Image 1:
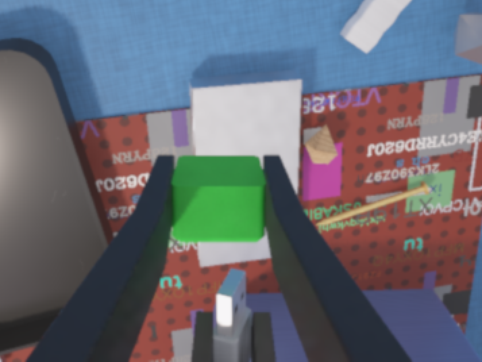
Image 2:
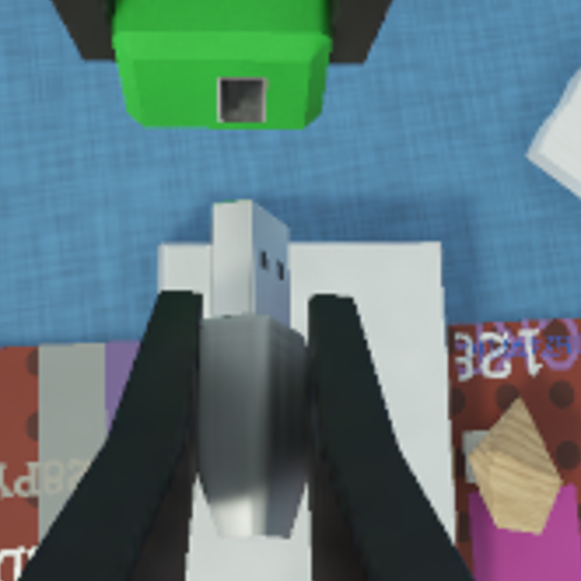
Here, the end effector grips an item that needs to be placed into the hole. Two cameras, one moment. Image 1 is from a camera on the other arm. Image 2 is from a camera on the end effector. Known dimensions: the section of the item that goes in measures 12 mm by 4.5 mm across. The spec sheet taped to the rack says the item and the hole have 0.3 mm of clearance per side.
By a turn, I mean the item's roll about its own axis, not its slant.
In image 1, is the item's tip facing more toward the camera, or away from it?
Toward
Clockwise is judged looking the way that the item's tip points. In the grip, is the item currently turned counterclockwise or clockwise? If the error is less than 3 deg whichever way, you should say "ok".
Counterclockwise
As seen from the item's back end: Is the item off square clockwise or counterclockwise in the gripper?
Counterclockwise
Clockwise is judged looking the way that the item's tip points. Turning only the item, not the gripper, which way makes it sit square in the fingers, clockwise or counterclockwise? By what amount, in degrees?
21 deg clockwise
